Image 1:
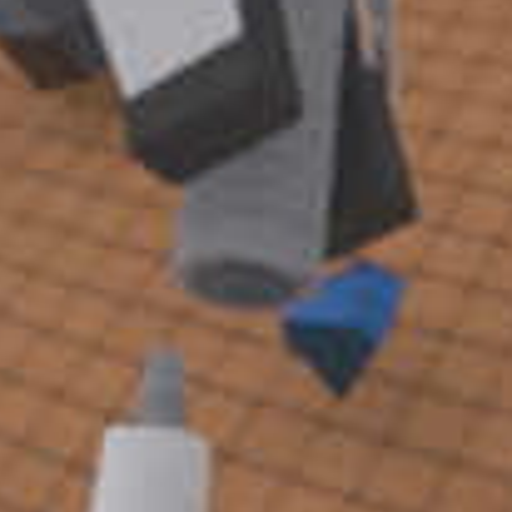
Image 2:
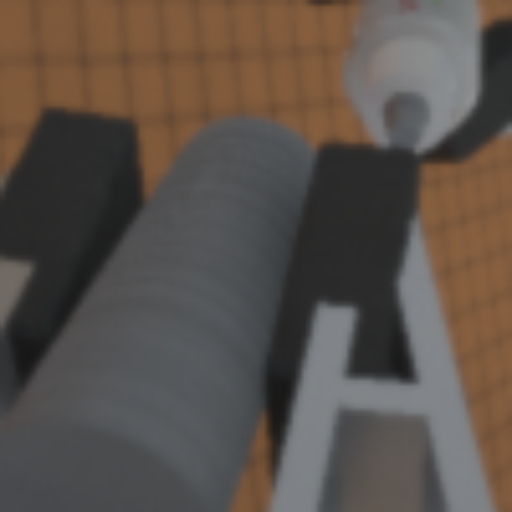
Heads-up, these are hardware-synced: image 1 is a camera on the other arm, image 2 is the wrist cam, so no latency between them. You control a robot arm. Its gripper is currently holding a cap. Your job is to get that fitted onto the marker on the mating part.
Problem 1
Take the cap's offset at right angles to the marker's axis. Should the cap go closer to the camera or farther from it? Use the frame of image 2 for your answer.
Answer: Closer
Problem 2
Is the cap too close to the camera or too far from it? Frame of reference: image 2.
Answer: Too far
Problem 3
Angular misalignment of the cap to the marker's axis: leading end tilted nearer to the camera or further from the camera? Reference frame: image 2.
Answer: nearer
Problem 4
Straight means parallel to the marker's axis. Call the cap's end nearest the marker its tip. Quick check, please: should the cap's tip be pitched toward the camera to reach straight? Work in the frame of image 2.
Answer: No
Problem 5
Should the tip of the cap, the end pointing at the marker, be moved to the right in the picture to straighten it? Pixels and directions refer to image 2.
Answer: No
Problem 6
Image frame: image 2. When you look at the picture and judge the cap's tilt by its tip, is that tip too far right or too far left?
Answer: The tip is too far right.
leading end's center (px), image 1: (245,286)
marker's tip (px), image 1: (167,353)
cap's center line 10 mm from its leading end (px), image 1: (257,170)
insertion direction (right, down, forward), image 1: [-0.06, 0.91, -0.42]
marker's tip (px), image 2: (403,138)
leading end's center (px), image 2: (252,189)
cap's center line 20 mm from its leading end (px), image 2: (188,321)
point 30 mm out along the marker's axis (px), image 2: (381,316)
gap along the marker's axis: 9 mm
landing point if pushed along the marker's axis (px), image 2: (268,147)
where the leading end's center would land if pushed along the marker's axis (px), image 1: (234,395)
